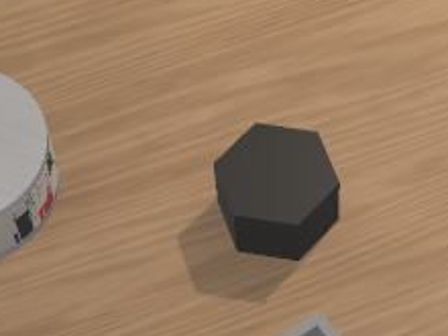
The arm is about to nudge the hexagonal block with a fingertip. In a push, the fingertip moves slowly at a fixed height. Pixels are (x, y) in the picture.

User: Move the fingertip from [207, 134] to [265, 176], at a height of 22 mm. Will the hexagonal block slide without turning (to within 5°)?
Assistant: Yes

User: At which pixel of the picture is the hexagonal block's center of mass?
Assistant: [277, 192]
